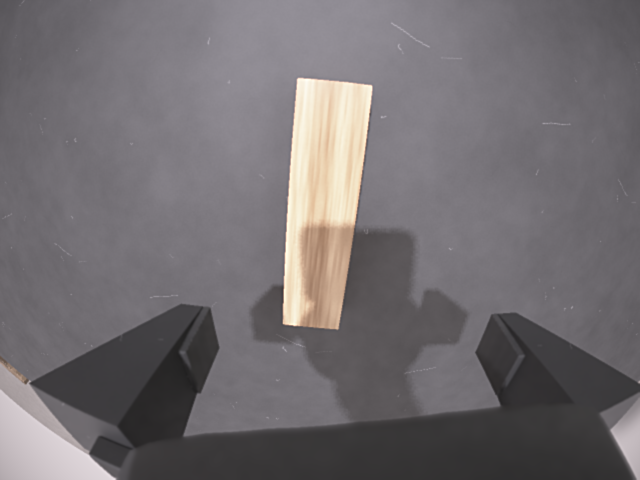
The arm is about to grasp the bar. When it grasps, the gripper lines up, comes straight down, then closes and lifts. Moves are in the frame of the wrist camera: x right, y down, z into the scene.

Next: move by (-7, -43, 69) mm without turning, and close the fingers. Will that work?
Yes

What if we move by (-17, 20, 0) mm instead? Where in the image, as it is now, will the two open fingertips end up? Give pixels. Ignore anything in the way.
(176, 378) and (430, 394)

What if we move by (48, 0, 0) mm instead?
(372, 330) and (574, 317)

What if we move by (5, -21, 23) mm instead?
(247, 258) and (467, 265)

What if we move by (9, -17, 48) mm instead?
(269, 263) and (450, 269)
